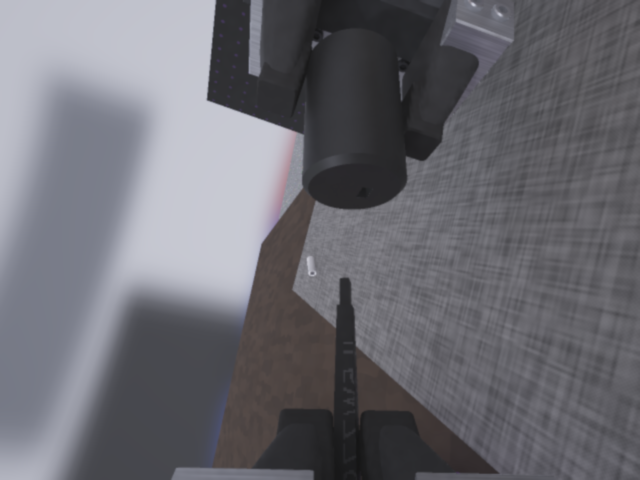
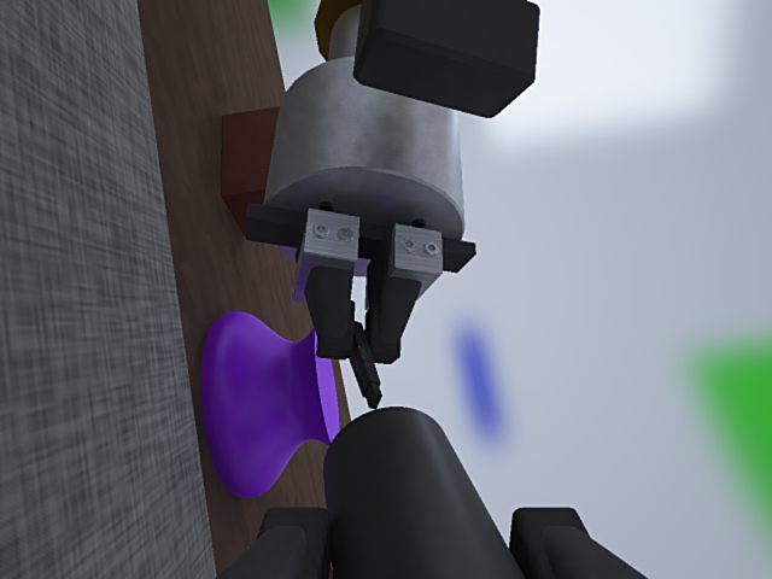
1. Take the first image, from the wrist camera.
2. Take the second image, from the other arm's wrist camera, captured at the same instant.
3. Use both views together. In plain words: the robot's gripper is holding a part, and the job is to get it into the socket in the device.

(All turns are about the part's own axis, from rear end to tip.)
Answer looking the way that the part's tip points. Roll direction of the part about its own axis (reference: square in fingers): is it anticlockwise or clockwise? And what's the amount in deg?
12° anticlockwise
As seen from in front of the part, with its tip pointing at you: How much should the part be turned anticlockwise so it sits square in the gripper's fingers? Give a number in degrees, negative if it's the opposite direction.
+12
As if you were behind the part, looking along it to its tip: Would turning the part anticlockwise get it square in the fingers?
no
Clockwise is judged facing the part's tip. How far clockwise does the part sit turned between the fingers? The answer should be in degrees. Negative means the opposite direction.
+12
